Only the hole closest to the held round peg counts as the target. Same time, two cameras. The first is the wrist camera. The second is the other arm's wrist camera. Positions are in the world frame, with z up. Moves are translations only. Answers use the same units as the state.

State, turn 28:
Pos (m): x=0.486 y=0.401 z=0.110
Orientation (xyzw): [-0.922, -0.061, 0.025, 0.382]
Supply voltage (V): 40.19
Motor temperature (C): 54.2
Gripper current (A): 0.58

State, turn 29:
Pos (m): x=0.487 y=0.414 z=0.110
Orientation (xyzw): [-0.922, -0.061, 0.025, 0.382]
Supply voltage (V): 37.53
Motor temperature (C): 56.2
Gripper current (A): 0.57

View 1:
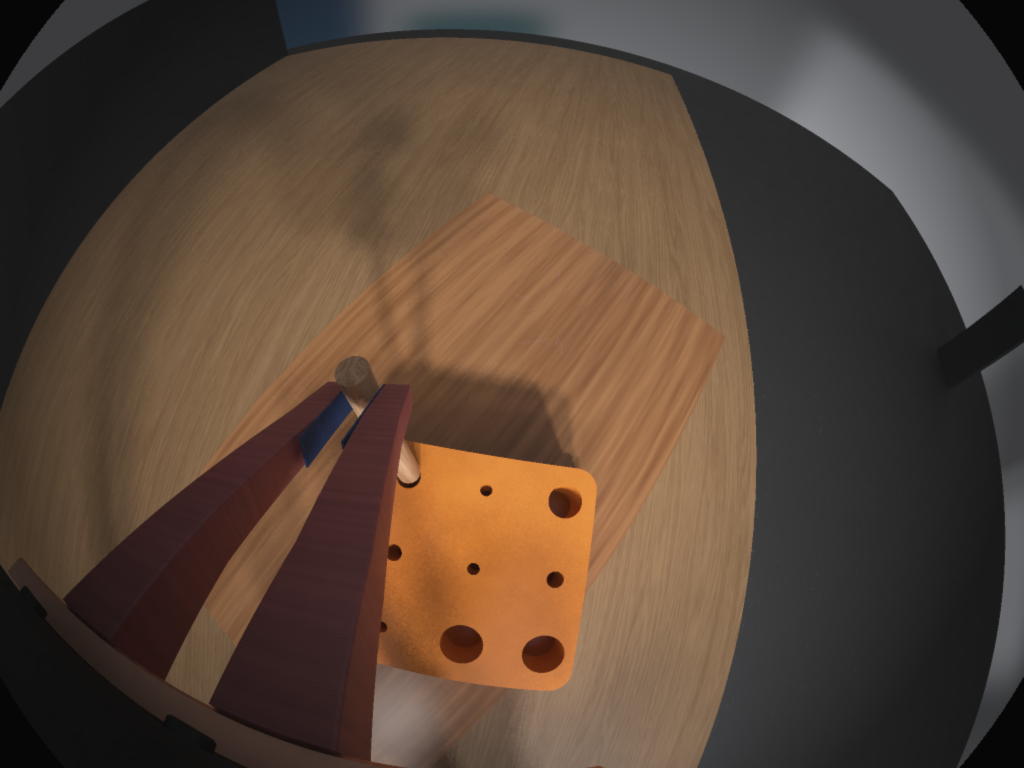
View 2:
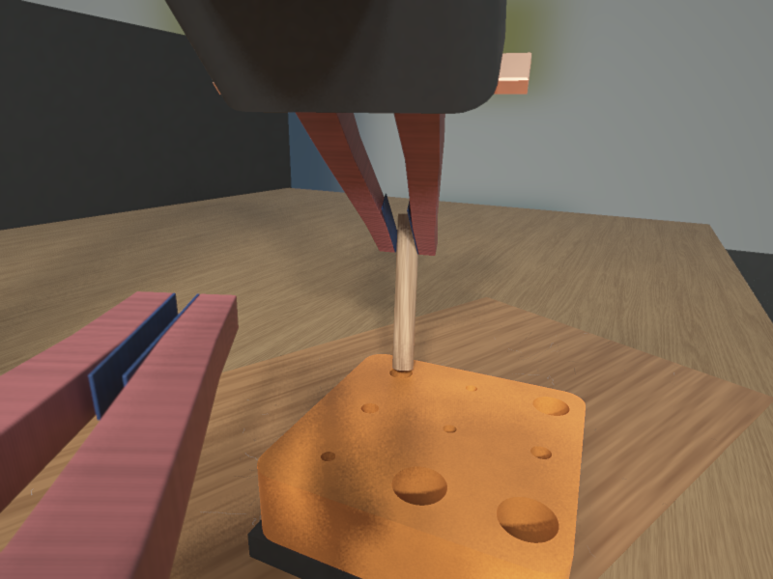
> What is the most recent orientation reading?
[-0.922, -0.061, 0.025, 0.382]
